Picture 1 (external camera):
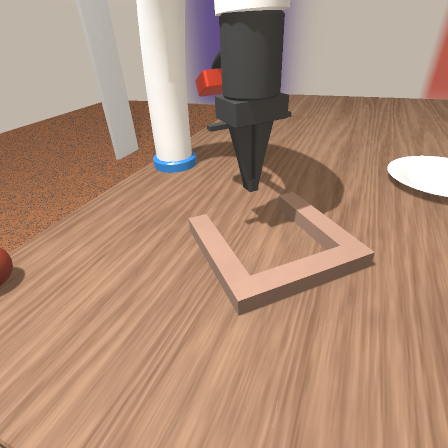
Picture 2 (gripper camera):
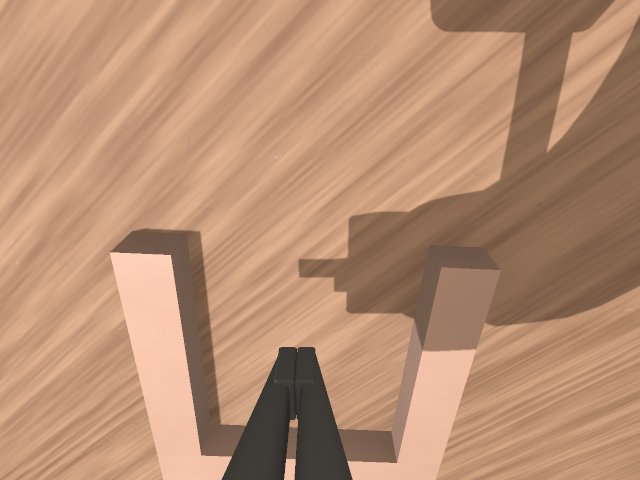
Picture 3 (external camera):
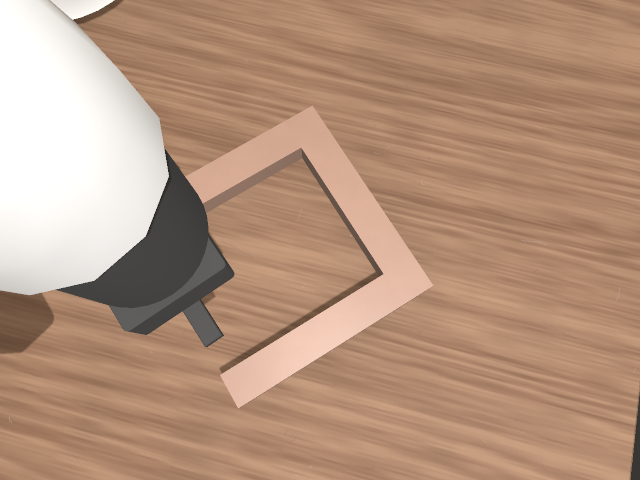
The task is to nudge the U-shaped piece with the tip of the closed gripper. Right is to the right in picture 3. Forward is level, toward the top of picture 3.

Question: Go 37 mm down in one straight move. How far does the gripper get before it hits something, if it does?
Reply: All the way
